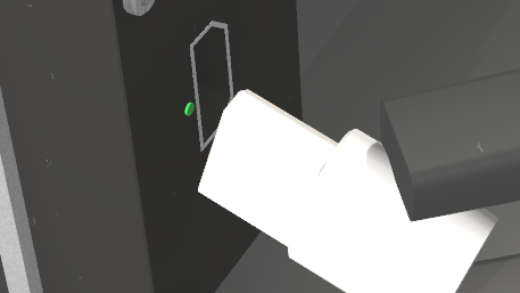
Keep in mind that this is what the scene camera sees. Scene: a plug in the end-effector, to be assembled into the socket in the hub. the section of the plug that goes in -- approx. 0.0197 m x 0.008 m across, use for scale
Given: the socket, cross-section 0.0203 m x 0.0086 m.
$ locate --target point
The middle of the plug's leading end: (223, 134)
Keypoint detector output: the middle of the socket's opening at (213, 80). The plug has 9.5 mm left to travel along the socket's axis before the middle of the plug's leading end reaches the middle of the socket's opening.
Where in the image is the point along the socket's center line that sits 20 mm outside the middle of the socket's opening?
(328, 121)
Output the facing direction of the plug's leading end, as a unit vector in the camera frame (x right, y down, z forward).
[-0.84, -0.50, 0.19]
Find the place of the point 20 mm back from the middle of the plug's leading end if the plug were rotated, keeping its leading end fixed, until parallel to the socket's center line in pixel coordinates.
(345, 180)
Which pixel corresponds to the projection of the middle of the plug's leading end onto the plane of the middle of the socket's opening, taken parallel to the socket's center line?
(168, 113)
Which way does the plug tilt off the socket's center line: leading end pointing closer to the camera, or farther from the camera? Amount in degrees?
14° closer
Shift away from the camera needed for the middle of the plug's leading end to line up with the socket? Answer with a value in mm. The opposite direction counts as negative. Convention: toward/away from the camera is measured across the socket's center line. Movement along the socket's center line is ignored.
10
